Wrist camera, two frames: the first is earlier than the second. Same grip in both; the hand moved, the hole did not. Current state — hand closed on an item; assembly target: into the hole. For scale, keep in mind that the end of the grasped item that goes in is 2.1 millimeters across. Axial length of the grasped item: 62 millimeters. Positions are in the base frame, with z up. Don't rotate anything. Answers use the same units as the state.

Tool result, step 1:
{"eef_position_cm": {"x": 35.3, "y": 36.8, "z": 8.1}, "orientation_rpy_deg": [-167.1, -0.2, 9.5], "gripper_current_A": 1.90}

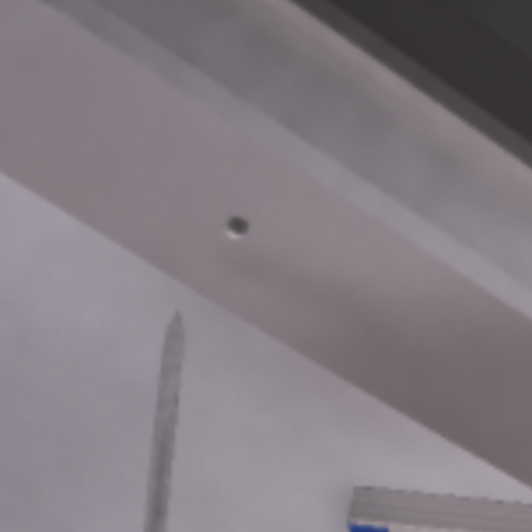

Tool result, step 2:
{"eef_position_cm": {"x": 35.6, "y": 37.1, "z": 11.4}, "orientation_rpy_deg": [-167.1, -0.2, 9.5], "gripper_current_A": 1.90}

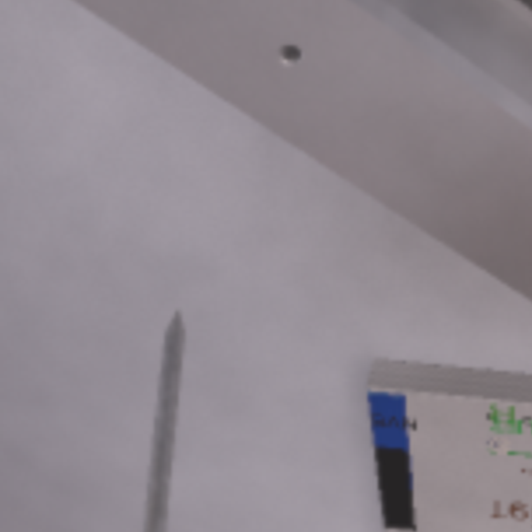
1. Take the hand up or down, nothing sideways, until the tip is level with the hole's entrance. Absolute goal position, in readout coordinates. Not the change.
{"x": 35.6, "y": 37.1, "z": 7.1}
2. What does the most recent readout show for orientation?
[-167.1, -0.2, 9.5]
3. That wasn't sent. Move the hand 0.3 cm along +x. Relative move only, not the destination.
{"x": 0.3, "y": 0.0, "z": 0.0}
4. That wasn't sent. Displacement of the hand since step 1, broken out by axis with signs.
{"x": 0.3, "y": 0.3, "z": 3.3}
